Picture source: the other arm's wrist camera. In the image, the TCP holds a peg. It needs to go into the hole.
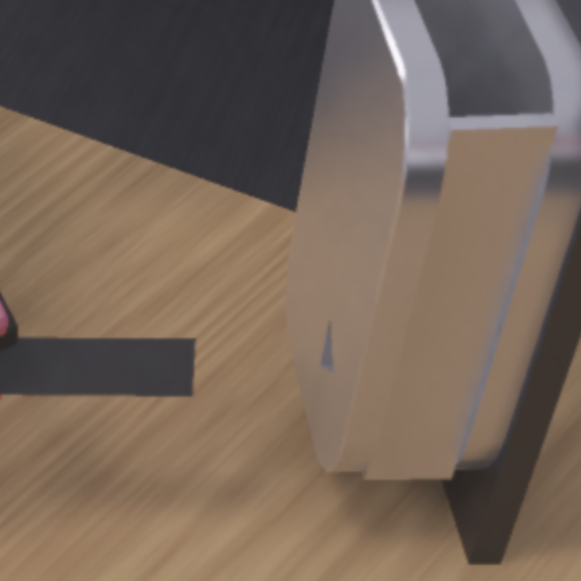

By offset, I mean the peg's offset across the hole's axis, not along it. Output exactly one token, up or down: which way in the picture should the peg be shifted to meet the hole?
up

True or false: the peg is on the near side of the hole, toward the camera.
True

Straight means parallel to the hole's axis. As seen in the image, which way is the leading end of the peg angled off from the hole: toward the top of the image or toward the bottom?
bottom

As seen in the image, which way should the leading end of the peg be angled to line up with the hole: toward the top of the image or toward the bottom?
top

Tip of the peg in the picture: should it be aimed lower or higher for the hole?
higher
